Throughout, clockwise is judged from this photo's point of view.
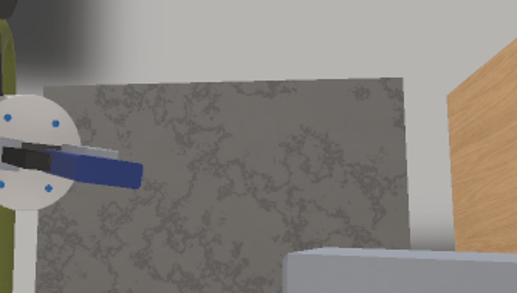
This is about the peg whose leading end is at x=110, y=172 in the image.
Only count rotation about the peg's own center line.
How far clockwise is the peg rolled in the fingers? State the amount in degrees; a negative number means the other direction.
2
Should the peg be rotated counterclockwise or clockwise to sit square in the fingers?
Counterclockwise
